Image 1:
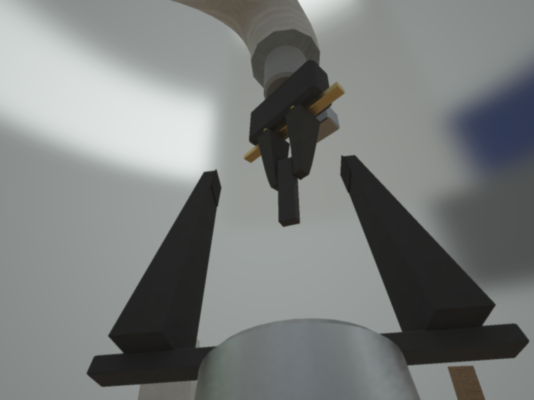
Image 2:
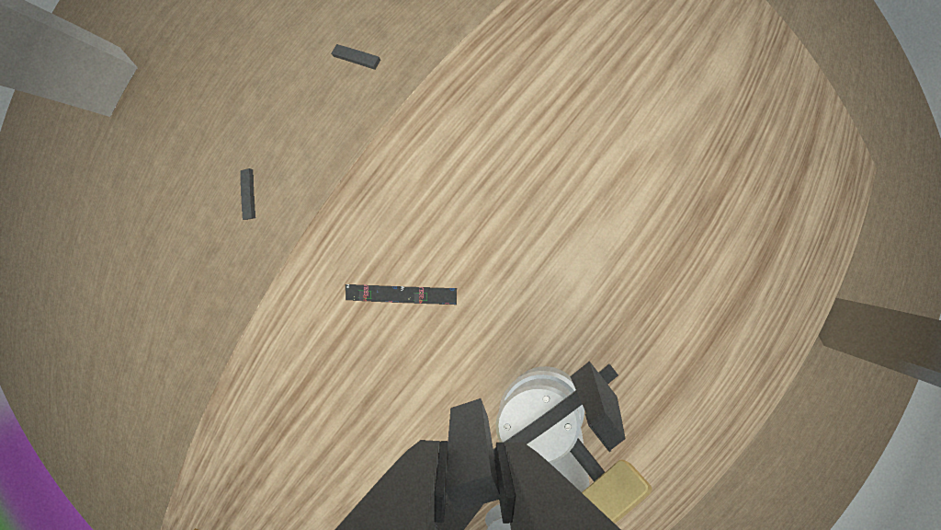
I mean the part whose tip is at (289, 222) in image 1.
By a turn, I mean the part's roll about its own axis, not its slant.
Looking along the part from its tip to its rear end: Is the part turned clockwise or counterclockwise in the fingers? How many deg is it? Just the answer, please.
22° clockwise

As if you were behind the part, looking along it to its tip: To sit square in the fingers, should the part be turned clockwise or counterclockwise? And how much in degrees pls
22° clockwise

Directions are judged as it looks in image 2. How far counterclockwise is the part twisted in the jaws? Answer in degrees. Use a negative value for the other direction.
22
